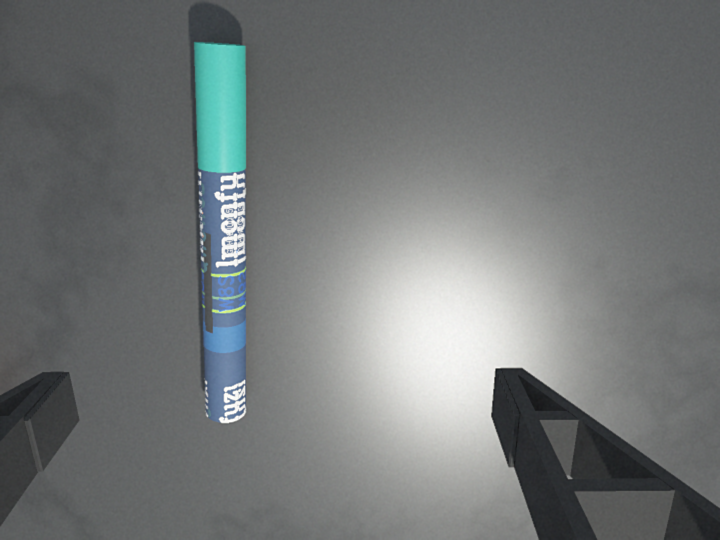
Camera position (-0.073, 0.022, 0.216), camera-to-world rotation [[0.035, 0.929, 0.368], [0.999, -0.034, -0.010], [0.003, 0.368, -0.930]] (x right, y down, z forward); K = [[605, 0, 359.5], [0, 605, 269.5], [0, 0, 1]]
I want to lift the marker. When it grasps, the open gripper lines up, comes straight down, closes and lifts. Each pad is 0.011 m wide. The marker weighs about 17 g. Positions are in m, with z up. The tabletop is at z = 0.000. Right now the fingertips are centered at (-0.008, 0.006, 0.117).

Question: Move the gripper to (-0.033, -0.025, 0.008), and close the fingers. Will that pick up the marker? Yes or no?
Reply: Yes
